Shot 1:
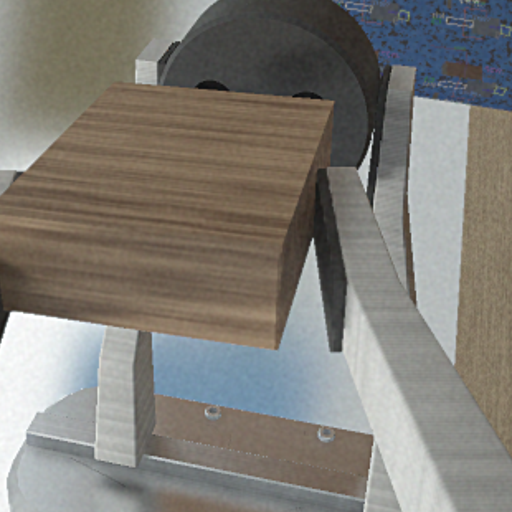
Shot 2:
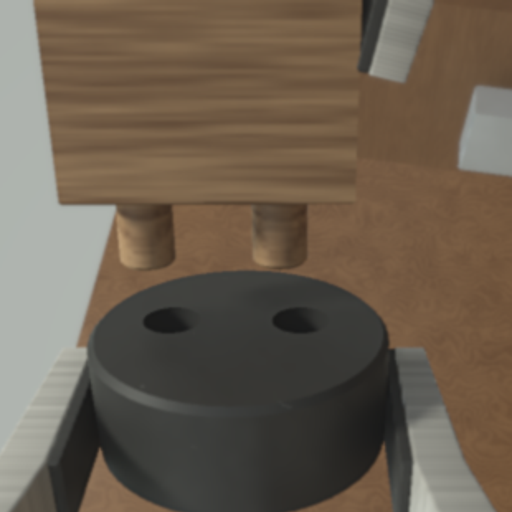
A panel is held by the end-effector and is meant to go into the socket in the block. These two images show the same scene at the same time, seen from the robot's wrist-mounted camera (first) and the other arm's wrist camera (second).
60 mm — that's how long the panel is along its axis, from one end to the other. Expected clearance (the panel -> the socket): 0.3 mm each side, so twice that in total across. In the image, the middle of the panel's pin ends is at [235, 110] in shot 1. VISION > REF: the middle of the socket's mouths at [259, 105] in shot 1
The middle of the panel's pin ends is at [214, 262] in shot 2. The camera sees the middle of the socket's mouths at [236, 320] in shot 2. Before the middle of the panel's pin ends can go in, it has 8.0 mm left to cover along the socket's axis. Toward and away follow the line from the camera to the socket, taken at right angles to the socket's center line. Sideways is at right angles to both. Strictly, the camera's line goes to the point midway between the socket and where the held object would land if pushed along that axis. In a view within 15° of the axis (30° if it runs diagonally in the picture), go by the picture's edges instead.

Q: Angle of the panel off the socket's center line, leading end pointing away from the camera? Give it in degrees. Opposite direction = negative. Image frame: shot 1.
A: 4.1

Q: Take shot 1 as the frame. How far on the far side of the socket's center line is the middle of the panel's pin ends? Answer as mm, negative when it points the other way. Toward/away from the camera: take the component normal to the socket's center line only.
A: -1.1

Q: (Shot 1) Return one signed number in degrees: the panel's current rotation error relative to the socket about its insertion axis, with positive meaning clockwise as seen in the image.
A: -1.8
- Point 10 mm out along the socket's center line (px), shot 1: [248, 129]
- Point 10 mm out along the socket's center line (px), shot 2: [233, 255]
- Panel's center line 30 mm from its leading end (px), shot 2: [204, 35]
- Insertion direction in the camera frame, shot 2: [0.00, 0.85, 0.53]
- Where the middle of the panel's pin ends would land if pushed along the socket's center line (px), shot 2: [217, 312]
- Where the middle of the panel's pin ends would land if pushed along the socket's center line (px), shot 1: [244, 92]
